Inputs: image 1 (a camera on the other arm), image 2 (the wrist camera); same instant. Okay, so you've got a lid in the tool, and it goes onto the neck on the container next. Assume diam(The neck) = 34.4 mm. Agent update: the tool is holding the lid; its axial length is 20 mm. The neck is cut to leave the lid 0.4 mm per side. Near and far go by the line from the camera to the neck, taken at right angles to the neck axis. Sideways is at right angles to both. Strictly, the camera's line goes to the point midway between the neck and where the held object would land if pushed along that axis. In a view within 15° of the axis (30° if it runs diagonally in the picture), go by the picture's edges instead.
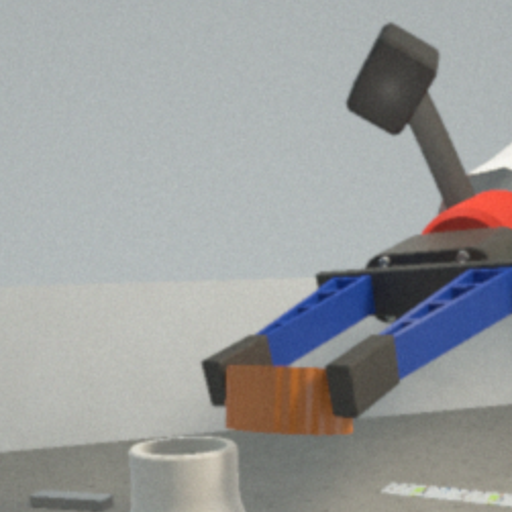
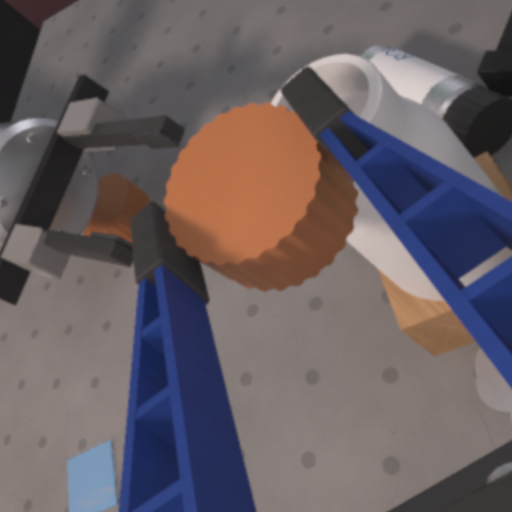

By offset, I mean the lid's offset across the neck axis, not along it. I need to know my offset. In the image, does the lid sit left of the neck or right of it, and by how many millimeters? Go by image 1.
Right of it, 33.8 mm
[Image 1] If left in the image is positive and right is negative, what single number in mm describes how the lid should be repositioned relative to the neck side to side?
+33.8 mm
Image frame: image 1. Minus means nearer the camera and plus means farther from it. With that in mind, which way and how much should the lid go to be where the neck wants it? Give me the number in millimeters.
-2.5 mm
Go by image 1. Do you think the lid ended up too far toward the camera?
No
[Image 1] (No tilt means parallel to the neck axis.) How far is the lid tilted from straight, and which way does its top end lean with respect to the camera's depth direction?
6 degrees, top end away from the camera
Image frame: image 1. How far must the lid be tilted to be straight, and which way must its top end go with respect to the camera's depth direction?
6 degrees, top end toward the camera
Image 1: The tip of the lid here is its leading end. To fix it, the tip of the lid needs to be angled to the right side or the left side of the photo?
It needs to be angled to the right side.
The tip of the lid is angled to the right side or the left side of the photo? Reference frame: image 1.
It is angled to the left side.
